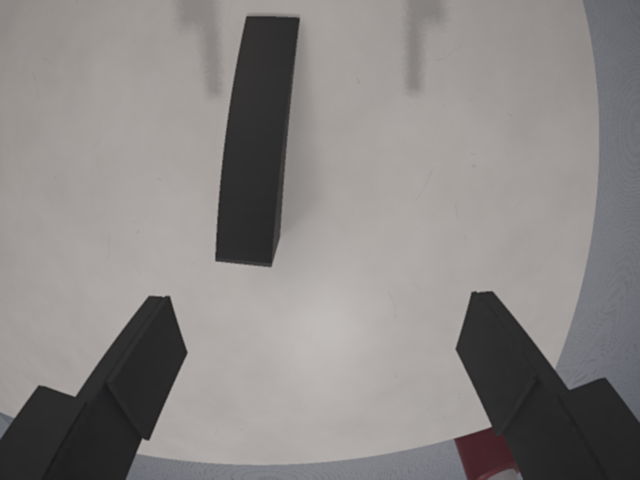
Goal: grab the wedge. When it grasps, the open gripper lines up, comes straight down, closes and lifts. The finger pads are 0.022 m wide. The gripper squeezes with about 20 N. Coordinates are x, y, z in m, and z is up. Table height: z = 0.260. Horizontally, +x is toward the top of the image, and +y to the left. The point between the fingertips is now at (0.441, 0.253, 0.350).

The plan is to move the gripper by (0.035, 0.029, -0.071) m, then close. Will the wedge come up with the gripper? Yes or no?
Yes
